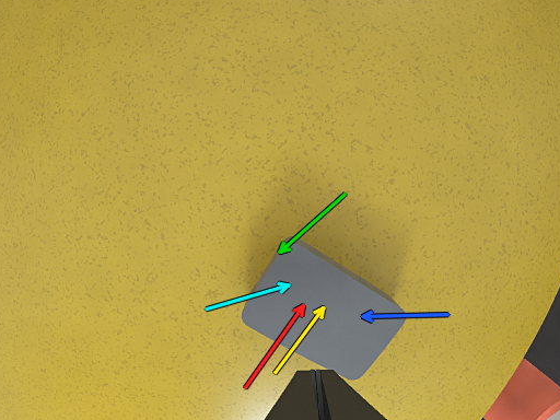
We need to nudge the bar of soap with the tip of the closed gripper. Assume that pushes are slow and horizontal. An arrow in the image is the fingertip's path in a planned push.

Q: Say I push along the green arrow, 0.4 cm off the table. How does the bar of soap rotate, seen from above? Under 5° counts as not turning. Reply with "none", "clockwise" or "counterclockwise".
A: counterclockwise
